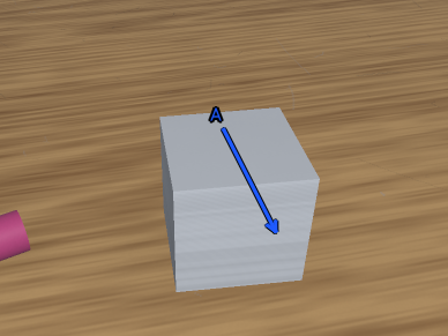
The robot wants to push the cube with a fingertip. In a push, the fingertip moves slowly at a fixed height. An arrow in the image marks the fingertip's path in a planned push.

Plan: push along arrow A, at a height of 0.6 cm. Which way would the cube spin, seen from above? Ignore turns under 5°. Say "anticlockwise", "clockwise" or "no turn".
clockwise
